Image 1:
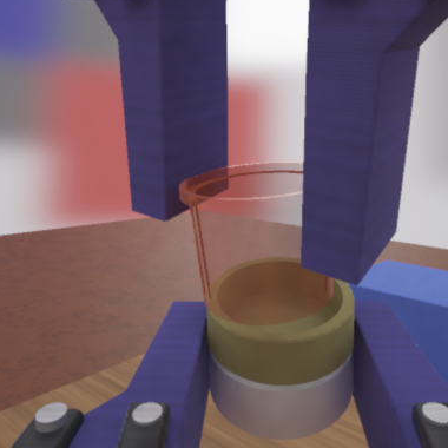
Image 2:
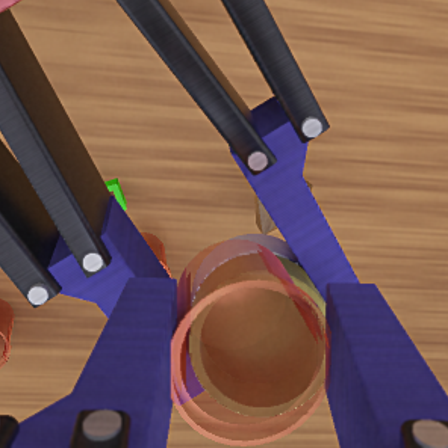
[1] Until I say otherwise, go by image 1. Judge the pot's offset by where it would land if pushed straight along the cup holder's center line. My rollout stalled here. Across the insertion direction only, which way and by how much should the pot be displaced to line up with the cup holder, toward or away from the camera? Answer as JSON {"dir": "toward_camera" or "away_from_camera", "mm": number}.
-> {"dir": "away_from_camera", "mm": 19.4}
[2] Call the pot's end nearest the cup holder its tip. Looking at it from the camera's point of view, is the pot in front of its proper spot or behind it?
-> front
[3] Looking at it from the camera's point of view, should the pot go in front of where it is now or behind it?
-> behind
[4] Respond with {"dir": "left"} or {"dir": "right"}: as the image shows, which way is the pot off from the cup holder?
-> {"dir": "left"}
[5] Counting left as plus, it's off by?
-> 2.5 mm
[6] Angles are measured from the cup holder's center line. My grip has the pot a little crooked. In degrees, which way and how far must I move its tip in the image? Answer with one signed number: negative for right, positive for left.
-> 4°
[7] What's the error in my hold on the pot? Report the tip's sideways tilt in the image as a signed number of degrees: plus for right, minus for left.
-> 4°
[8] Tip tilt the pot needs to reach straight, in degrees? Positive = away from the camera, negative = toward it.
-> +6°
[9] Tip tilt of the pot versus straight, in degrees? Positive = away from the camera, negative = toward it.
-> -6°
